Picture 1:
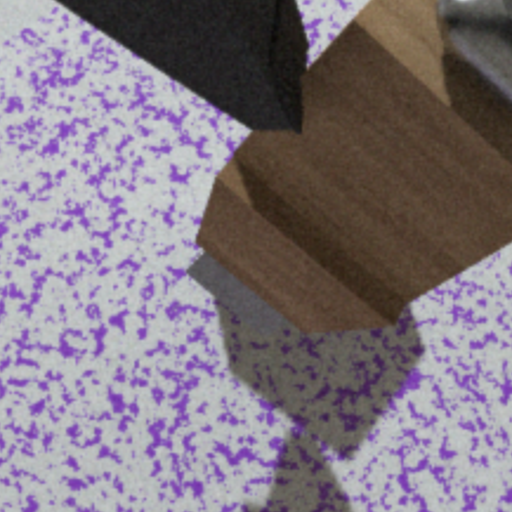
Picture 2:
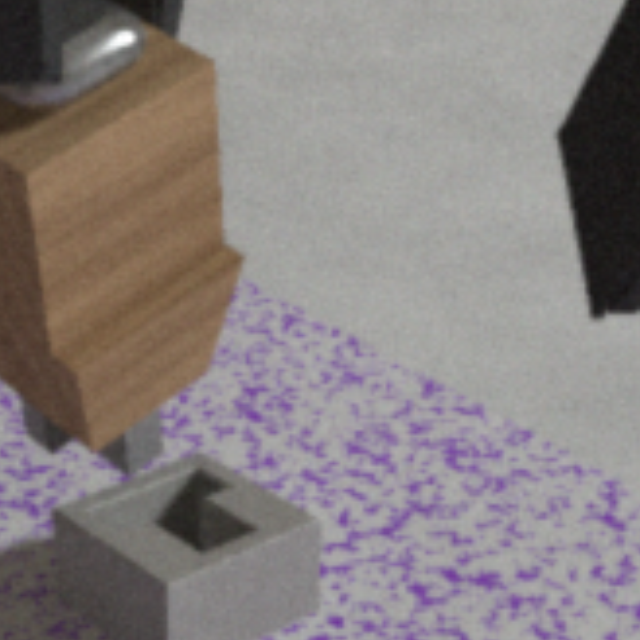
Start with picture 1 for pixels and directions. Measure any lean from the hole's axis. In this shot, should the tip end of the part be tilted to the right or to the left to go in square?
It should be tilted to the right.

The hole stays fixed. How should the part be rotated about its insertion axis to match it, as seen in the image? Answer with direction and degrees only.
clockwise 5 degrees

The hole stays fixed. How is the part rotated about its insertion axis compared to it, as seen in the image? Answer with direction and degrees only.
counterclockwise 5 degrees

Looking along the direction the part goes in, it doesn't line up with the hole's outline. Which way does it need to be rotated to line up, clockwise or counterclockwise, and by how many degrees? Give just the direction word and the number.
clockwise 5

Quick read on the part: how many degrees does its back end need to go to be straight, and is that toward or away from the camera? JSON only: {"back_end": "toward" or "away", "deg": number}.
{"back_end": "toward", "deg": 10}

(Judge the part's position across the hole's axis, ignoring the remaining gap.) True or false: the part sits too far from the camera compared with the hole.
False

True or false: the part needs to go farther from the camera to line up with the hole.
True

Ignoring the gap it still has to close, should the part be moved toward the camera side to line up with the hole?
No

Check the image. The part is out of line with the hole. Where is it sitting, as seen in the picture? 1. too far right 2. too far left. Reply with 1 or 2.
2
